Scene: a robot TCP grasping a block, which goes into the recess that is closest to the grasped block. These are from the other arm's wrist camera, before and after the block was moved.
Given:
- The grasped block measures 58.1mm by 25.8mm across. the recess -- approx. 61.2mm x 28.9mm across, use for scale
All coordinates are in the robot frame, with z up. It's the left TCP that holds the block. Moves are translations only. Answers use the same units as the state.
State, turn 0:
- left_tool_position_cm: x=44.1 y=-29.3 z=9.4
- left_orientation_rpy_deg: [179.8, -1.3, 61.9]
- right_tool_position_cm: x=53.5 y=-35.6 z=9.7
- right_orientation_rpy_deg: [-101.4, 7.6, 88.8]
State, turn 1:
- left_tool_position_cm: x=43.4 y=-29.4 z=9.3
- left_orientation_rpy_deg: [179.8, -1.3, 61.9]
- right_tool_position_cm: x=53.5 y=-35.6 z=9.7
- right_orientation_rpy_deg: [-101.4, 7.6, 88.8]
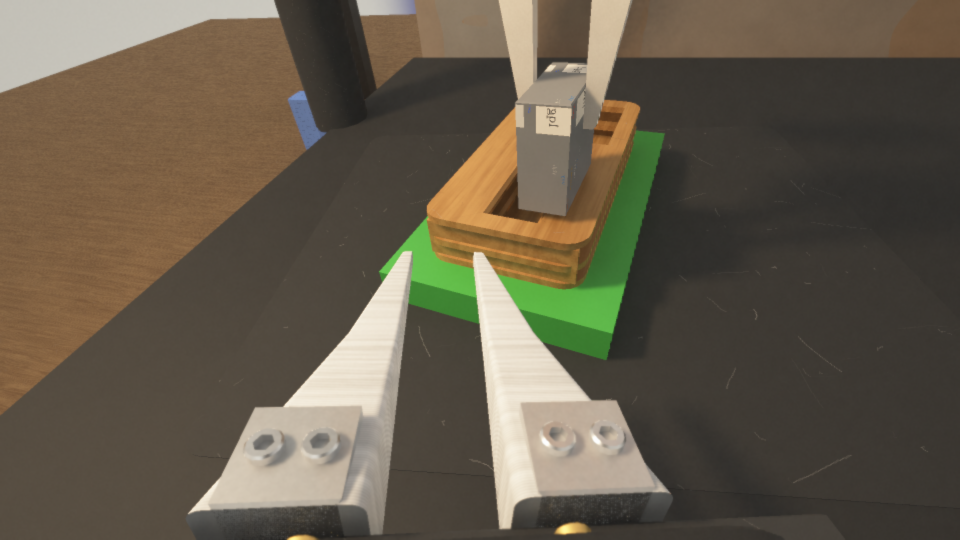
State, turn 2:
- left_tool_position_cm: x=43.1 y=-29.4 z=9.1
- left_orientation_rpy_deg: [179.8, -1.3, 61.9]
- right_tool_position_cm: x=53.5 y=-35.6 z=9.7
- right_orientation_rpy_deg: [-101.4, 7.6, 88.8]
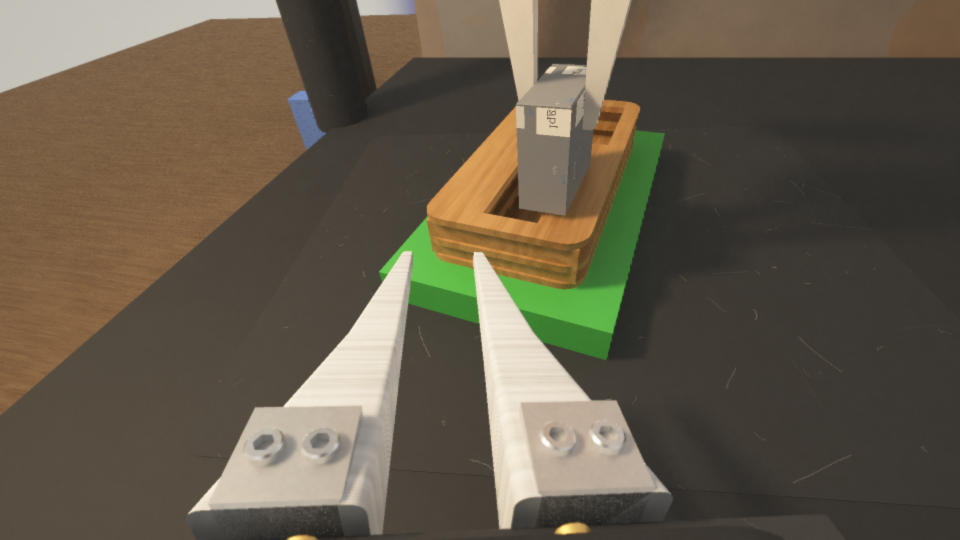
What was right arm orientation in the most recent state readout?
[-101.4, 7.6, 88.8]
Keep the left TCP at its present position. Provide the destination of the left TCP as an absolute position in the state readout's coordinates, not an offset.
x=43.1 y=-29.4 z=9.1
